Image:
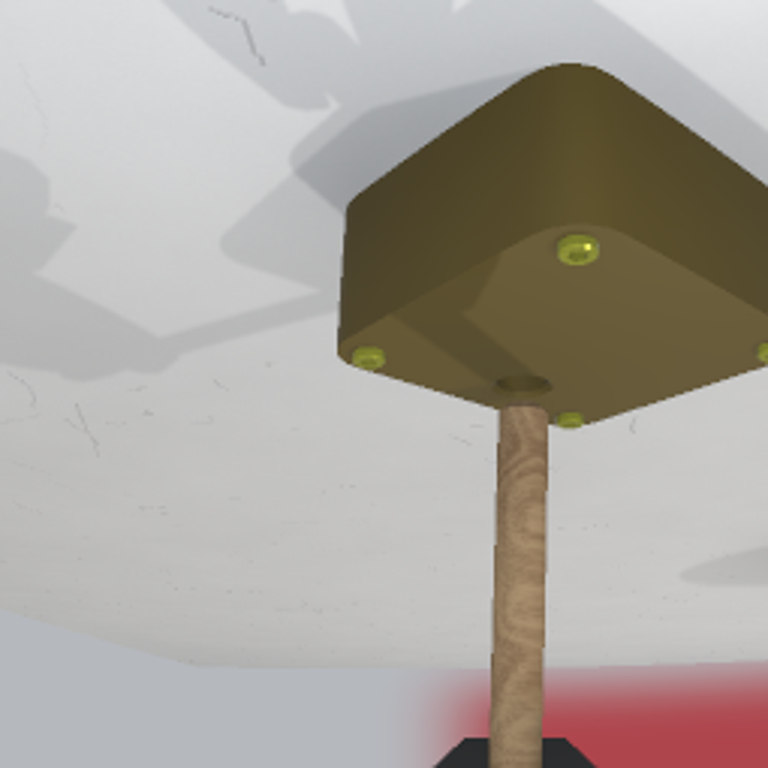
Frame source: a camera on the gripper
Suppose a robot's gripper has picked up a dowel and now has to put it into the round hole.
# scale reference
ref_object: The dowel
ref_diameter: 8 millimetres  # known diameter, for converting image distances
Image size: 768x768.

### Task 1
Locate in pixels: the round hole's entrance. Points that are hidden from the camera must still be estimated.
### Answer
[521, 387]

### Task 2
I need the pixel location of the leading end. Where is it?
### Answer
[523, 406]

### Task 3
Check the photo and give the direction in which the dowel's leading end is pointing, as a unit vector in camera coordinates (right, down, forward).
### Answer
[0.02, -0.98, 0.20]

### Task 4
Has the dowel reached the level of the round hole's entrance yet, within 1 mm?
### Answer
No

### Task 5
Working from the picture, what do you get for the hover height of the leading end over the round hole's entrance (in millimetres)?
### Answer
3 mm

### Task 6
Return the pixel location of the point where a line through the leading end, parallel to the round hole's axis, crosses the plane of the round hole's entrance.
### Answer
[523, 388]

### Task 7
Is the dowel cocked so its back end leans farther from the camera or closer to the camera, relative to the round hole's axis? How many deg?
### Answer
Farther, 2 degrees

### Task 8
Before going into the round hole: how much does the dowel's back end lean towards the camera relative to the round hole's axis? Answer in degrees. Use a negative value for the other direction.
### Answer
-2

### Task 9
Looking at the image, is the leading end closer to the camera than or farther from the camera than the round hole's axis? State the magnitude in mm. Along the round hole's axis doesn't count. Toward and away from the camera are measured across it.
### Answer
0 mm
